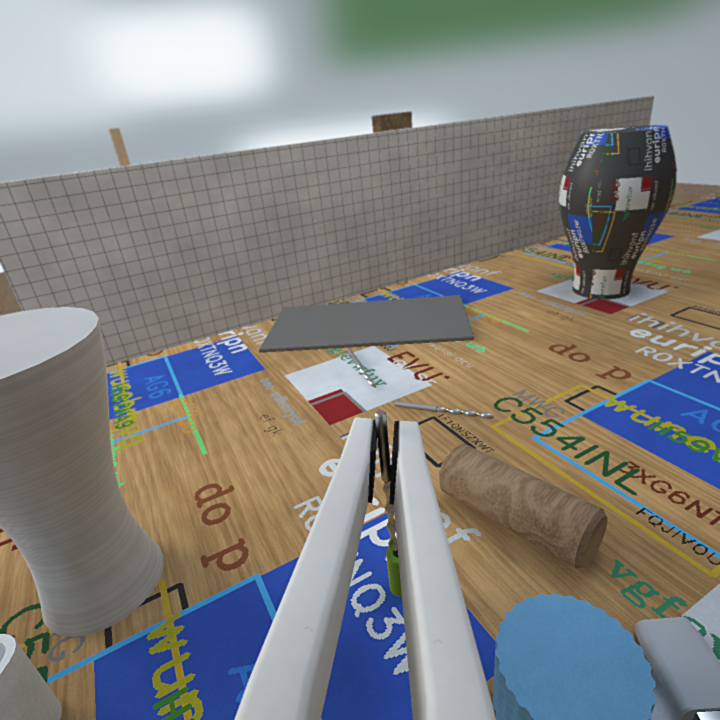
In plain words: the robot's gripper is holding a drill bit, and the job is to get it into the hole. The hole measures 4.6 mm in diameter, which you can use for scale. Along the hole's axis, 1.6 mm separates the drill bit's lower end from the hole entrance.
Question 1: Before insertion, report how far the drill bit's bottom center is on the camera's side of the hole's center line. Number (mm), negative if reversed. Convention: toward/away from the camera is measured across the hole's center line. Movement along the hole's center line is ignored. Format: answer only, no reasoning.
-1
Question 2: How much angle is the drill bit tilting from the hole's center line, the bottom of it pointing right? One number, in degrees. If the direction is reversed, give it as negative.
-0.1
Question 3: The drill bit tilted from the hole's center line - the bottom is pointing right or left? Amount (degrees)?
0.1 degrees left
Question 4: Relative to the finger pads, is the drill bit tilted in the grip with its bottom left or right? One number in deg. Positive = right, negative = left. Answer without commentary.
7.2
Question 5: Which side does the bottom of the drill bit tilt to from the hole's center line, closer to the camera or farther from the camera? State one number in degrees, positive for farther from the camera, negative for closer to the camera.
-0.2
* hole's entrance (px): (399, 552)
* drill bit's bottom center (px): (393, 547)
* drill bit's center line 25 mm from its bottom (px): (388, 496)
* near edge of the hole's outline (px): (399, 557)
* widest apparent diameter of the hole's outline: 13 px
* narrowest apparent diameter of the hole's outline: 10 px
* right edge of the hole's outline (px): (405, 551)
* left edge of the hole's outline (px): (392, 552)
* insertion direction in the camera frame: [0.10, 0.88, 0.46]
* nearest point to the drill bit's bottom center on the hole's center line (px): (398, 549)
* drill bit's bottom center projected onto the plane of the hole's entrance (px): (393, 551)
